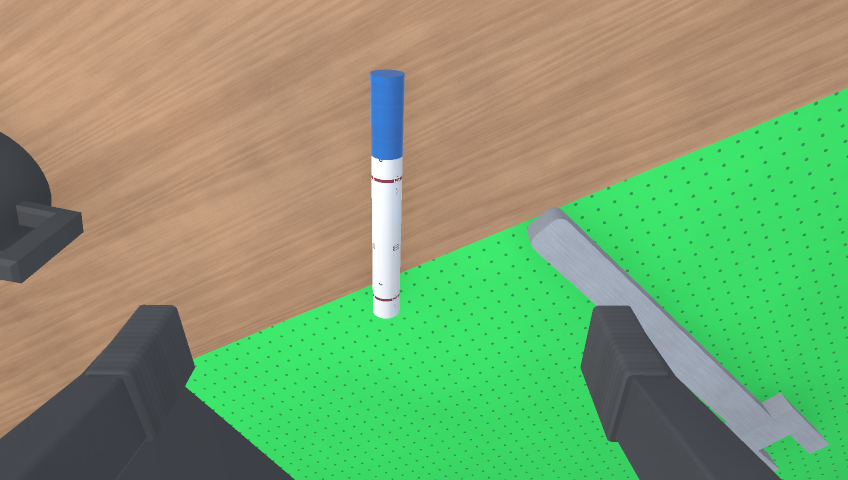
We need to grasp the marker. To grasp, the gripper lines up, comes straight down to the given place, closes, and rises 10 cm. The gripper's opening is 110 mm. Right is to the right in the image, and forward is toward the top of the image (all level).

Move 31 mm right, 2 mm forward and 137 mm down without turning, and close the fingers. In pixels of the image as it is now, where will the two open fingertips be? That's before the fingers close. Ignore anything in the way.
(357, 154) and (572, 154)

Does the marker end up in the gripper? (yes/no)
yes
